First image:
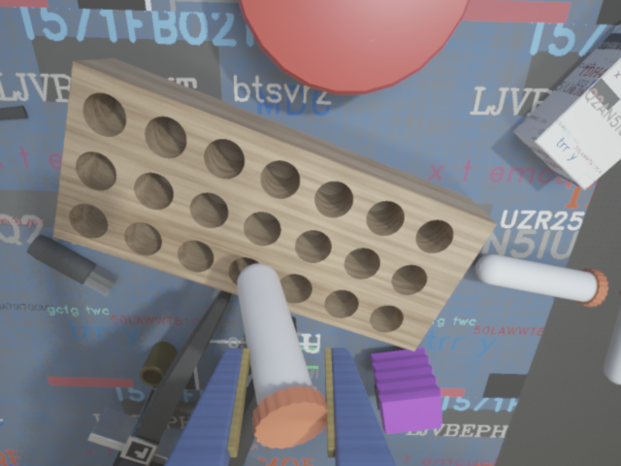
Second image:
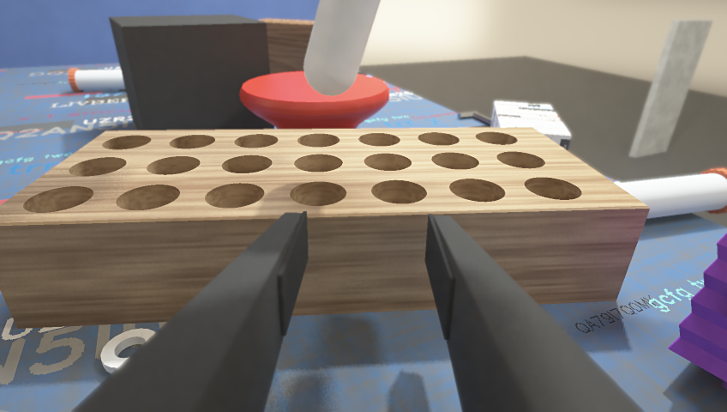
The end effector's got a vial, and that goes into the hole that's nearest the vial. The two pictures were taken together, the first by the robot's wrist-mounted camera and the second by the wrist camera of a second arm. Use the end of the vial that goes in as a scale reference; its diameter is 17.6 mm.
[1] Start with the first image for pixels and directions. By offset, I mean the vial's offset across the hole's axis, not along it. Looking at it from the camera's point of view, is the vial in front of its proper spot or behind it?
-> behind
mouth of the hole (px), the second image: [318, 162]
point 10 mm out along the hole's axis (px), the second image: [317, 137]

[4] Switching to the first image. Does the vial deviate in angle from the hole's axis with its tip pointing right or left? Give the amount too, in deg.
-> left, 17°
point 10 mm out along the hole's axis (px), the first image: [259, 238]
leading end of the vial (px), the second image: [323, 93]

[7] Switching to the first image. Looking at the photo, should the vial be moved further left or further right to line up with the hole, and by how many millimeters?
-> Further left, 1.8 mm

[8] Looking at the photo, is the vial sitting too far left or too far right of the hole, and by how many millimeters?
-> Too far right, 1.8 mm
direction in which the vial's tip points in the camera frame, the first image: [-0.25, -0.55, 0.79]
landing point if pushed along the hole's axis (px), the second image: [325, 169]
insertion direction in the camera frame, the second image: [-0.02, 0.89, 0.46]
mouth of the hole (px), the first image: [262, 229]
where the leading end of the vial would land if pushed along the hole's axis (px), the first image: [262, 242]
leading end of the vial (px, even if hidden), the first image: [255, 271]
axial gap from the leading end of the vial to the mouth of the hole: 27.5 mm

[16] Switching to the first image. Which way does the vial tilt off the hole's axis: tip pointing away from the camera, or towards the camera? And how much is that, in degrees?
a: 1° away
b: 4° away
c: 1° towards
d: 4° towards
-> d

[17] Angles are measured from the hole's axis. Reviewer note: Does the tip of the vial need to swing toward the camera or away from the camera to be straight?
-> The tip needs to swing 4° away from the camera.
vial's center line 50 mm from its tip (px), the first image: [278, 365]

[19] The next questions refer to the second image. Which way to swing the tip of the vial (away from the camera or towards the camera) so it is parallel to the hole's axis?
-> towards

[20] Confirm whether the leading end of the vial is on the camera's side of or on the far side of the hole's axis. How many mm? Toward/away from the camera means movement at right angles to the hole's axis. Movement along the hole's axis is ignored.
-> camera's side, 7.0 mm

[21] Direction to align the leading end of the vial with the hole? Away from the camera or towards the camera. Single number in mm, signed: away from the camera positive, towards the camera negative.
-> 7.0
